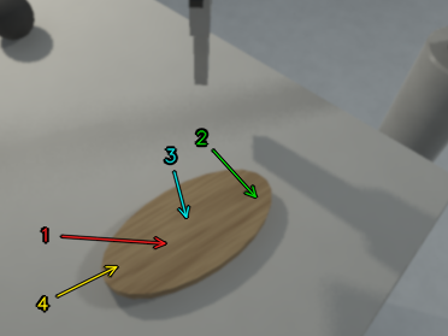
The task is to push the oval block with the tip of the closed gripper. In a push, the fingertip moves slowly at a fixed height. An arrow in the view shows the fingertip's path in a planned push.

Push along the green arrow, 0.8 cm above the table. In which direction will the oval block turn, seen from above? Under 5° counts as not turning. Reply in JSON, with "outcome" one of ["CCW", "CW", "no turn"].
{"outcome": "CW"}
